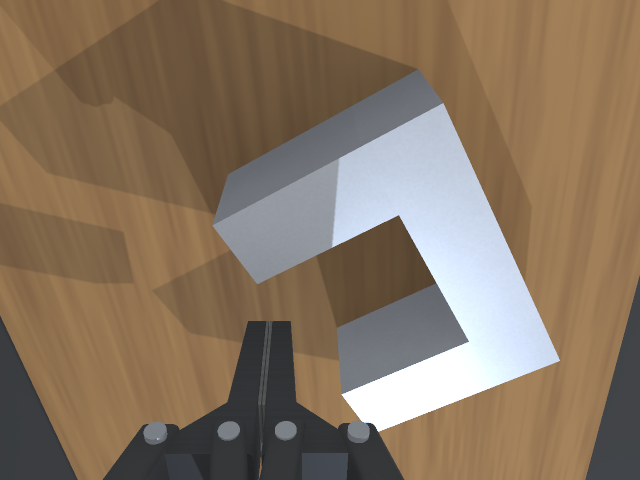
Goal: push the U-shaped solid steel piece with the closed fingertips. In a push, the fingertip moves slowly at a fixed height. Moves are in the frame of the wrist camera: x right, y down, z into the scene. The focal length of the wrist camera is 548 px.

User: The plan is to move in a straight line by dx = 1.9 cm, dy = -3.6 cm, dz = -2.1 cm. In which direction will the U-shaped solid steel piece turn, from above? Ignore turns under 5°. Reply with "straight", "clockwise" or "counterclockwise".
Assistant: clockwise

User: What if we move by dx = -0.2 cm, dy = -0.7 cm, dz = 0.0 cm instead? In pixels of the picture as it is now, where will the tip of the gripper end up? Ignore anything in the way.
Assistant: [263, 321]

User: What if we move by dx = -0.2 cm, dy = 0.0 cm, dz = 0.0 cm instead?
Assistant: [261, 346]

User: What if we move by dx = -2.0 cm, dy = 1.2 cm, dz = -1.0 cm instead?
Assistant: [190, 398]

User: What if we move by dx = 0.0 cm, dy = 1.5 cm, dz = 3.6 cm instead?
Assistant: [279, 368]

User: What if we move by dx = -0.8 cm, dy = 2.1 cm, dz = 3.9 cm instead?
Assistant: [257, 384]
